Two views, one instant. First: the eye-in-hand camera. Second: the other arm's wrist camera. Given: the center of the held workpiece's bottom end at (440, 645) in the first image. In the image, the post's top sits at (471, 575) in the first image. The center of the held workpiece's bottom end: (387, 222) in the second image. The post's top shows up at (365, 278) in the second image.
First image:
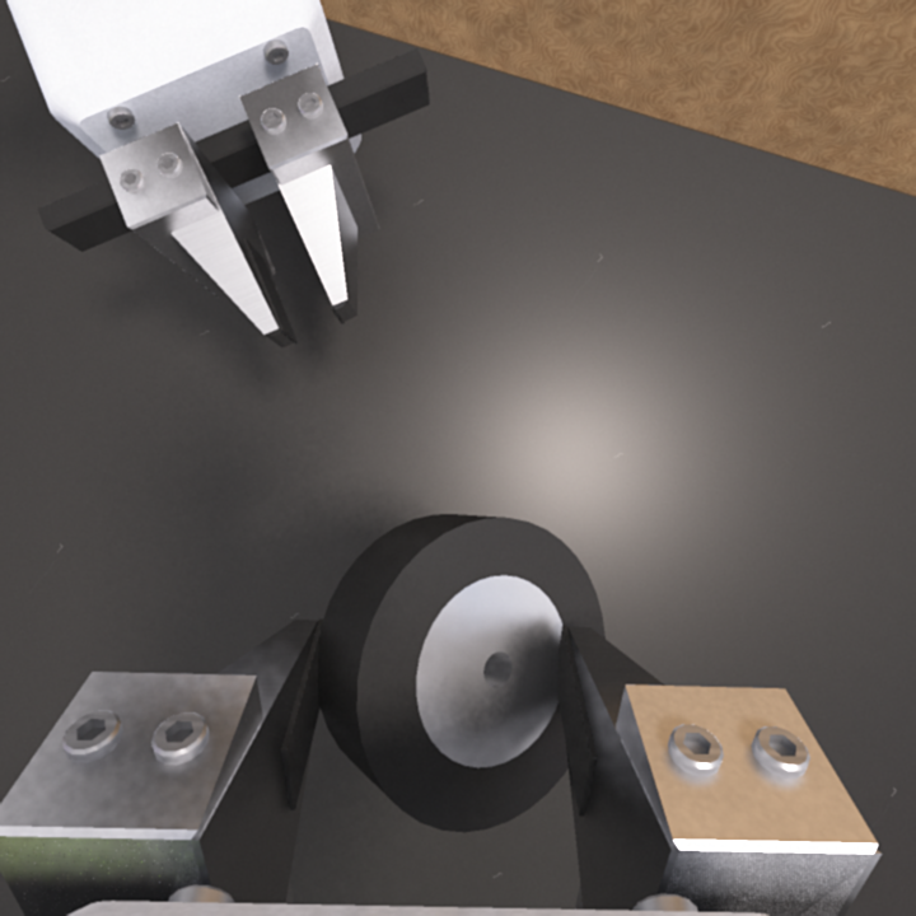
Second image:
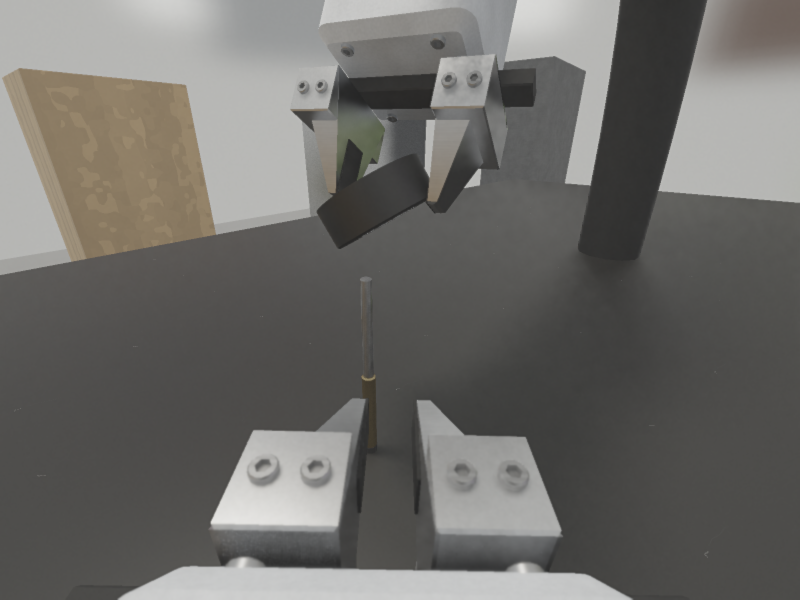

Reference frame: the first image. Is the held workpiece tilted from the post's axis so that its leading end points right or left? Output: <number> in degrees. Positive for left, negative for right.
31.7
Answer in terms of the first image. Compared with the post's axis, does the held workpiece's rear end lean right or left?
Right
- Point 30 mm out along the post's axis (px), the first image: (479, 607)
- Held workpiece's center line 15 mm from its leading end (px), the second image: (368, 187)
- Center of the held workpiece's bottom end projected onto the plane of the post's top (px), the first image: (442, 615)
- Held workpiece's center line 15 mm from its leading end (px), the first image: (492, 667)
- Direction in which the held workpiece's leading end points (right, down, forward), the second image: [0.48, 0.86, 0.19]
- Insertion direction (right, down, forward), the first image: [-0.02, 0.02, 1.00]
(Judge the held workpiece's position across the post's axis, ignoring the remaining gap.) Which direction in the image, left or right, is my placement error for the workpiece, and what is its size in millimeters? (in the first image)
Left, 6.2 mm
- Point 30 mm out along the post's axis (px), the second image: (363, 203)
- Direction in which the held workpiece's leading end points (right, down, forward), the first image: [-0.54, 0.04, 0.84]
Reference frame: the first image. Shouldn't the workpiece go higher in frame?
Yes
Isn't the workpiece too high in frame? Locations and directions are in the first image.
No
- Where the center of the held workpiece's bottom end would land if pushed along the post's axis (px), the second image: (387, 274)
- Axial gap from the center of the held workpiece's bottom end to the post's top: 22.0 mm
